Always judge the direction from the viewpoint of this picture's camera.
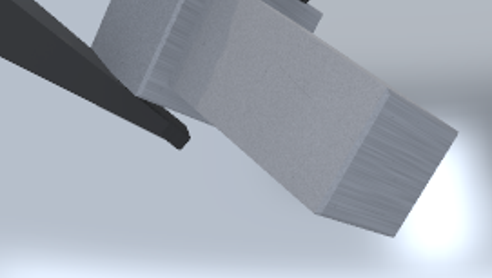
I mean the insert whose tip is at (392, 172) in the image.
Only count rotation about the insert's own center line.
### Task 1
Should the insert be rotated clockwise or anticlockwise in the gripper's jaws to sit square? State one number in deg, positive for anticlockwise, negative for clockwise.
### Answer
-13
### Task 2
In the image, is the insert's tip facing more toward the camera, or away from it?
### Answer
Toward
